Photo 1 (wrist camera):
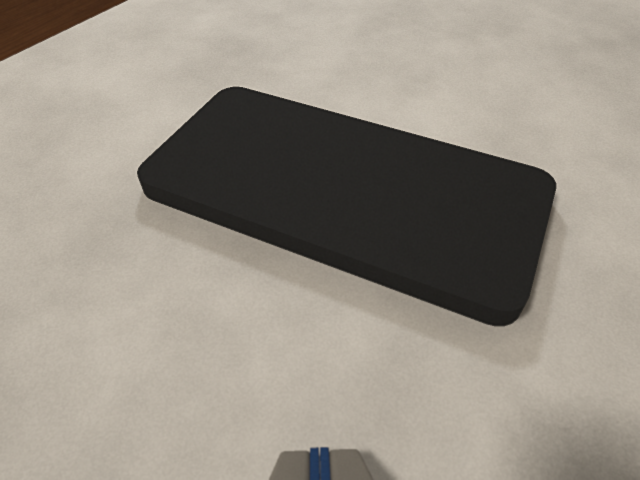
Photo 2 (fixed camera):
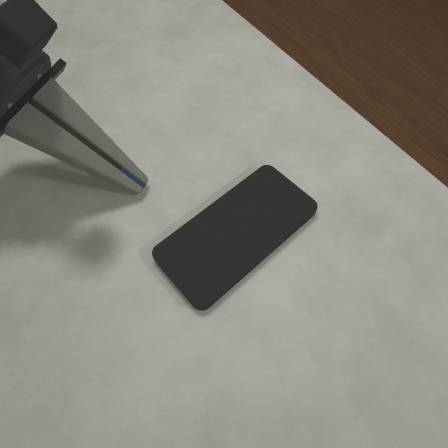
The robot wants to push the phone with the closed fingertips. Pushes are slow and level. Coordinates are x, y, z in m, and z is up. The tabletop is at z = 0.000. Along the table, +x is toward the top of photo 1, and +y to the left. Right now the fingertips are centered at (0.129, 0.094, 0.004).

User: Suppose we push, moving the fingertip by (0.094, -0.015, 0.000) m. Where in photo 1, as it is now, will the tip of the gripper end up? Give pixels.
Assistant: (362, 190)

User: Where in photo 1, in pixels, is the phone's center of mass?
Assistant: (342, 183)

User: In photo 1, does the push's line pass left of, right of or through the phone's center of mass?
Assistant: Right of it

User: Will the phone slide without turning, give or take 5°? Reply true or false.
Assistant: false
